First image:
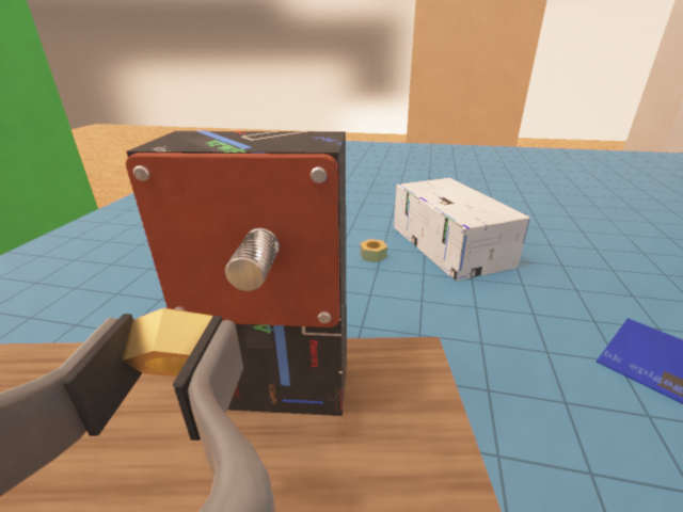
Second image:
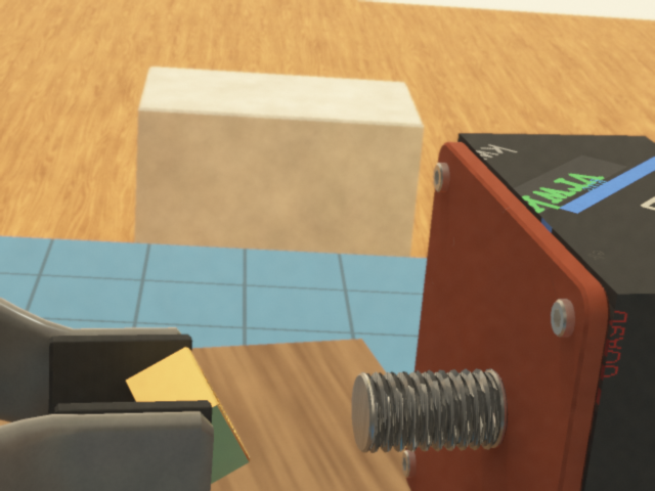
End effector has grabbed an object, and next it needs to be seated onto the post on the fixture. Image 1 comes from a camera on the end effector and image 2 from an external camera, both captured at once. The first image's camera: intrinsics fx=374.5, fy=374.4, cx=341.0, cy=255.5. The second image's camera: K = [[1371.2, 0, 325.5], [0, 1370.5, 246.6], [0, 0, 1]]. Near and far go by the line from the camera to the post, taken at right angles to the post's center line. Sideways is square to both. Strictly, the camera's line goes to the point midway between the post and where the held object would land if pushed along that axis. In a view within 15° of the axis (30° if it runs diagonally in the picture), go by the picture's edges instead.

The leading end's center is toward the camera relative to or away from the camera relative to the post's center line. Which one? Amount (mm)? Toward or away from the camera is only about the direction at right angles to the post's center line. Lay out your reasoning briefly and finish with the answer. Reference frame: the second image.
The second image: leading end at x=219, y=403, post at x=360, y=412
The first image: leading end at x=181, y=325, post at x=244, y=275
Let g be the gap along the axis, d the offset away from the second image's camera, and s the offset downward in the second image
s ≈ -2.0 mm
In the second image it looks 21.1 mm out along the axis: 0.97 g + 0.24 d = 21.1
In the first image it looks 18.5 mm out along the axis: 0.6 g + 0.7 d + 0.4 s = 18.5
Solving: g = 18.9 mm, d = 11.3 mm
Answer: away, 11.3 mm

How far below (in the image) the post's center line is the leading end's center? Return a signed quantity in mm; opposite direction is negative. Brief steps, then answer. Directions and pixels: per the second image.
Leading end at x=219, y=403, post at x=360, y=412
Gap along the axis ≈ 18.8 mm
Pushed straight on, it lands at x=341, y=399
Its miss has a component of 13.5 px up in the image
Scale that way ≈ 6.75 px/mm
Offset = 13.5 / 6.75 = 2.0 mm
Answer: -2.0

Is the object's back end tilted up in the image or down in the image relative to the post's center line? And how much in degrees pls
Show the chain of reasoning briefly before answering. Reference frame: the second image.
Leading end at x=219, y=403
10 mm back along its center line: x=160, y=436
If it were straight, that would be at x=152, y=405
The difference has a component of 31.5 px down in the image
At about 6.76 px/mm, that's 31.5 / 6.76 = 4.7 mm
Its back end leans asin(4.7 / 10) = 28° that way, so its leading end points up in the image
Answer: down, 28°

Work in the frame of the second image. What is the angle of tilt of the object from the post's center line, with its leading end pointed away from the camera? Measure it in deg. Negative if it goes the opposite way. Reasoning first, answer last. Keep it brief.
If it were straight, the object would be seen about 82° from end-on
It's seen about 91° from end-on
Its back end leans 91 - 82 = 9° away from the camera, so its leading end points toward the camera
Answer: -9
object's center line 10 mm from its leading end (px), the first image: x=173, y=364
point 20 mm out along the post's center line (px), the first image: x=220, y=318
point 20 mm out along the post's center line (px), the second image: x=223, y=417
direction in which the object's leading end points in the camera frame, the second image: [0.87, -0.48, 0.11]
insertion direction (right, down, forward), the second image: [0.98, 0.00, 0.22]
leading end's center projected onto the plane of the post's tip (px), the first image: x=209, y=285
